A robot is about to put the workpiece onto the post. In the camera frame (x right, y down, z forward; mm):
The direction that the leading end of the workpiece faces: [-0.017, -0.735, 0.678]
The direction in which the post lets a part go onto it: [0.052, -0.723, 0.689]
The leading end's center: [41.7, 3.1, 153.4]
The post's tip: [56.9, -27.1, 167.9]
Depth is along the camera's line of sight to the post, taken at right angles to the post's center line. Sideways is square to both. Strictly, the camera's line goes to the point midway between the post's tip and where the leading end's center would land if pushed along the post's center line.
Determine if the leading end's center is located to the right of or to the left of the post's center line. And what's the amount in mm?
16.3 mm left

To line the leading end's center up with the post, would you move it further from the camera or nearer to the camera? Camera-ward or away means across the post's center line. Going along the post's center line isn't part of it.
Nearer

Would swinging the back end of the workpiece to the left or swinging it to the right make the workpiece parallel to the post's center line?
Left

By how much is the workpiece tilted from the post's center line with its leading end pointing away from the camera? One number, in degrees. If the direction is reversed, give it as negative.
-2.3
